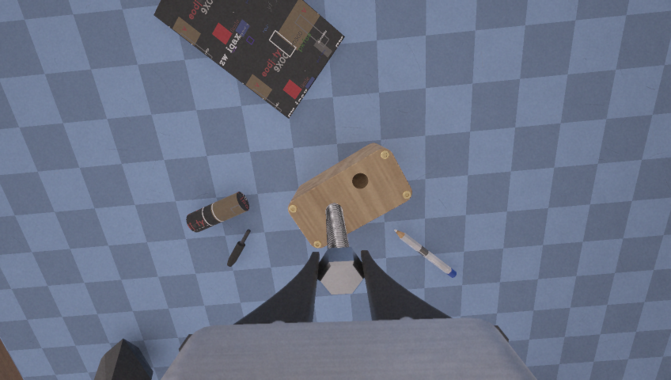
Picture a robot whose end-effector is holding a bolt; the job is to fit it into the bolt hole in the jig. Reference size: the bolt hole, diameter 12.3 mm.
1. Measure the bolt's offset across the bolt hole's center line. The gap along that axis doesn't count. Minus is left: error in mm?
-22.0 mm

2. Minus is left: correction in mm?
22.0 mm

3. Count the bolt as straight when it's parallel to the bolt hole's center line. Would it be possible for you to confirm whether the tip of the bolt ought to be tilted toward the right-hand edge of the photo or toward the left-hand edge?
It ought to be tilted toward the right-hand edge.

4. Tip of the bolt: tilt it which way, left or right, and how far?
2° to the right

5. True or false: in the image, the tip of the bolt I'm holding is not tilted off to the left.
False

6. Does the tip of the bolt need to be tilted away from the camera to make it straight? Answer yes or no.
yes

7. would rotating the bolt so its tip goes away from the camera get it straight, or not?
yes

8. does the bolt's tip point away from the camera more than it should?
no

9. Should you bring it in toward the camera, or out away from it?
In toward the camera
